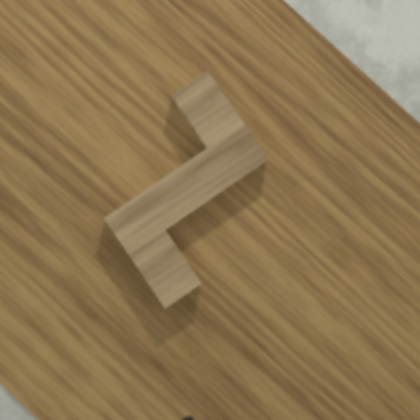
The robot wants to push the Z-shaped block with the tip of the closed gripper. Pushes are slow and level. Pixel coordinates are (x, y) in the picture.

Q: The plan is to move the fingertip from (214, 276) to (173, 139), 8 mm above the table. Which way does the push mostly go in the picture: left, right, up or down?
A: up

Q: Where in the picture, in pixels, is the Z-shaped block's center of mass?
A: (186, 189)

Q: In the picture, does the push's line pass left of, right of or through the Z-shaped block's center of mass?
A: Through it

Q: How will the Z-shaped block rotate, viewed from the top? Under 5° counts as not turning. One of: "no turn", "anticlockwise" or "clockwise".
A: no turn
